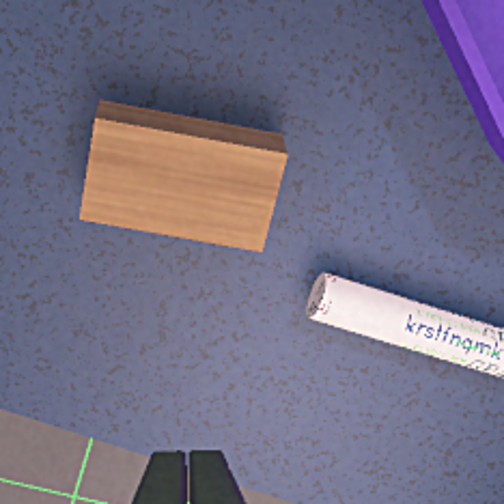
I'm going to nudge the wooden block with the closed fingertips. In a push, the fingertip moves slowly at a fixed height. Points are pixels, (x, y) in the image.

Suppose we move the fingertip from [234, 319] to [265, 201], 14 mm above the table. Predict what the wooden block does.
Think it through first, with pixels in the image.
In the image, it goes mostly up.
The center of mass is at [181, 176]. Projected to the push's height, it's at [181, 181].
The push's line passes right of the center of mass.
Pushing up, right of the center of mass, turns it counterclockwise.
Answer: It slides, and turns counterclockwise by about 30° (seen from above).
